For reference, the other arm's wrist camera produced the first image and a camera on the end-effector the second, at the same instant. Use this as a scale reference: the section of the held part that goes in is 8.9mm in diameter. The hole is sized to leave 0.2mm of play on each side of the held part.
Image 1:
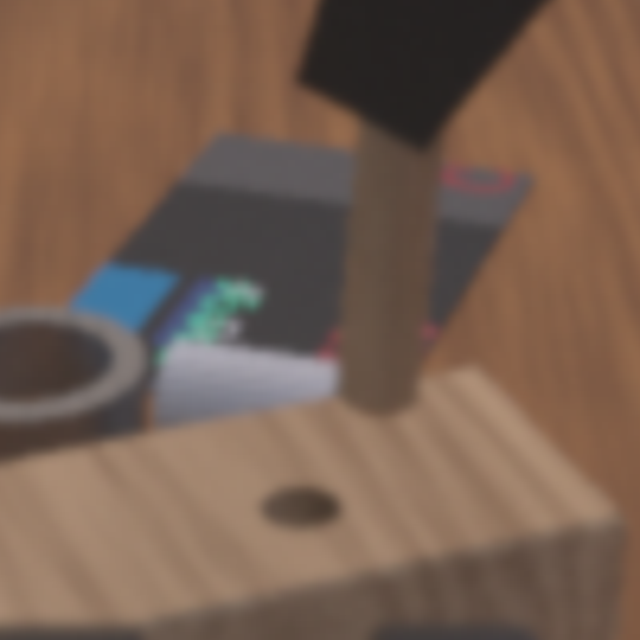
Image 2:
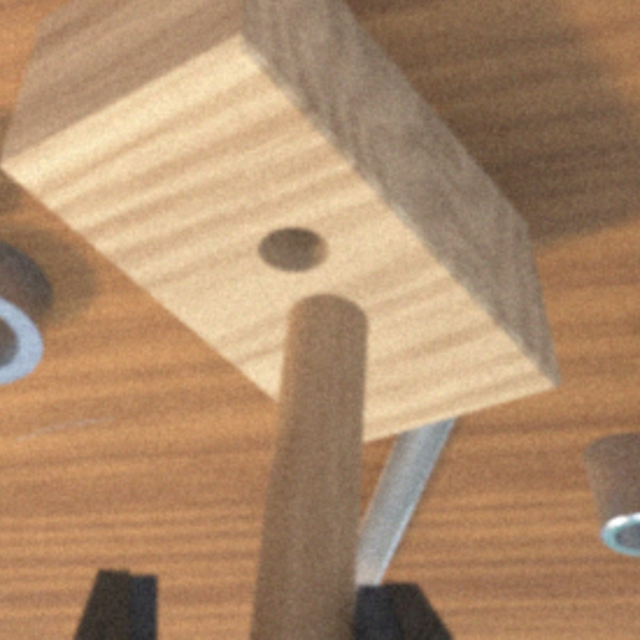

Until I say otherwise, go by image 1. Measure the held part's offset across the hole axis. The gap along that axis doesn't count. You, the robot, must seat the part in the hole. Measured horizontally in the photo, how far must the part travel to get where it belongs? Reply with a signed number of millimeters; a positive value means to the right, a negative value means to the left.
-8.0 mm

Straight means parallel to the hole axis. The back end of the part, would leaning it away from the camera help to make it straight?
No

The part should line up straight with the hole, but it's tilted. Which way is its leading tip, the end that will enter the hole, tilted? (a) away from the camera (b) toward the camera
b

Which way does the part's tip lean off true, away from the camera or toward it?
Toward

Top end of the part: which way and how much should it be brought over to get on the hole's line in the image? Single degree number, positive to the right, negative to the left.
-4°

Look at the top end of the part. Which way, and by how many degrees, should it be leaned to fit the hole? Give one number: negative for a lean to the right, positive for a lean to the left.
+4°

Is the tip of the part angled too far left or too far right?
Too far left

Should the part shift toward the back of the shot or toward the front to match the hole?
Toward the back

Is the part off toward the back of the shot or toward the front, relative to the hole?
Toward the front
